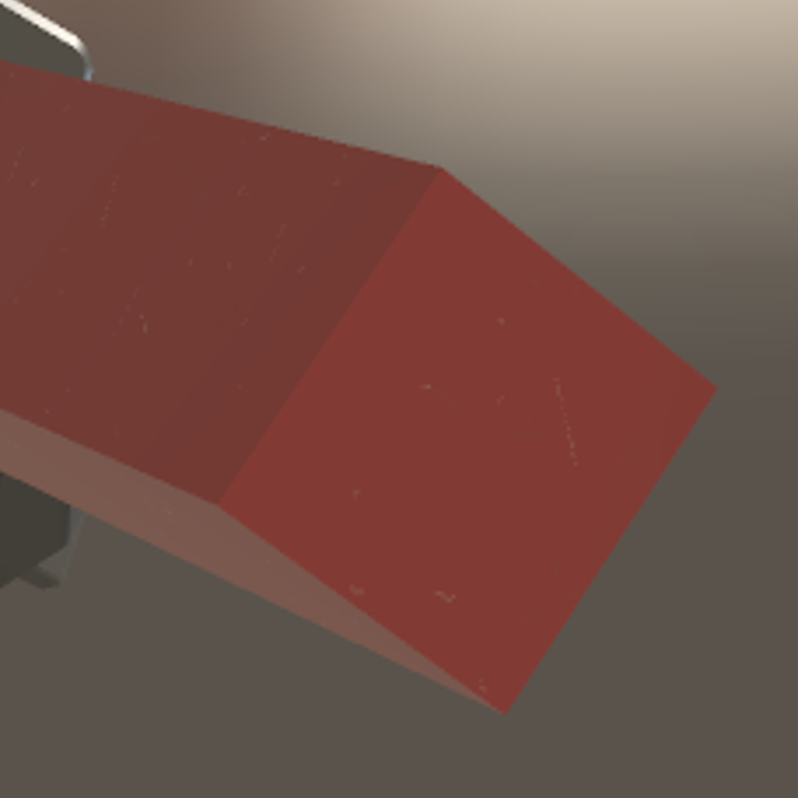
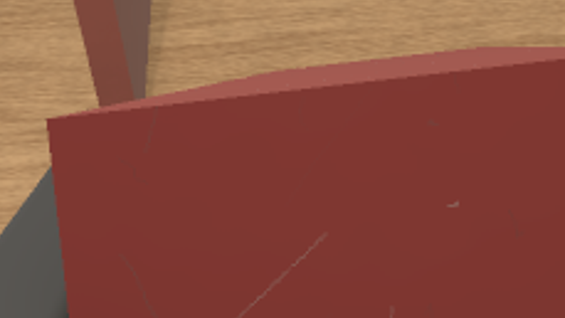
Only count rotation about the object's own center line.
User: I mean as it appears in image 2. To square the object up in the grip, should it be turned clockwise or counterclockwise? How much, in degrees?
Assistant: Clockwise, 7 deg
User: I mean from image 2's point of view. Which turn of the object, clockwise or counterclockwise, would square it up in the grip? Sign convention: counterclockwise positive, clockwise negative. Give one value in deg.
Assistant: -7
